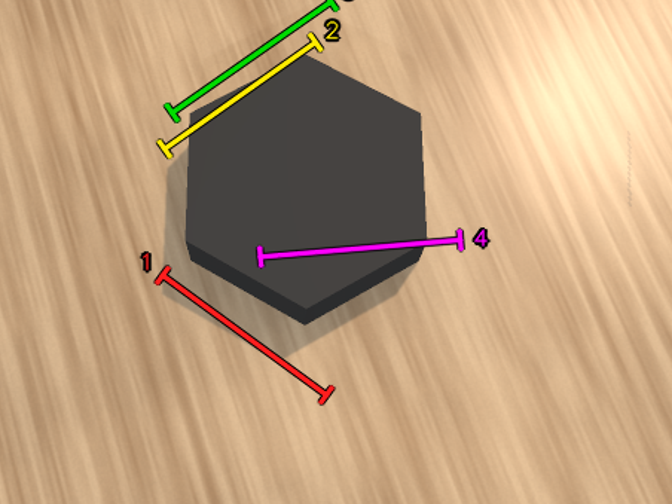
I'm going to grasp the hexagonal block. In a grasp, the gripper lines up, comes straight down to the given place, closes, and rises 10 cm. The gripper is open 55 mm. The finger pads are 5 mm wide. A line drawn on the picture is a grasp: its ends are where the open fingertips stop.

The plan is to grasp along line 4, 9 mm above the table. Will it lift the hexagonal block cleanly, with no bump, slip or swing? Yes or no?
No
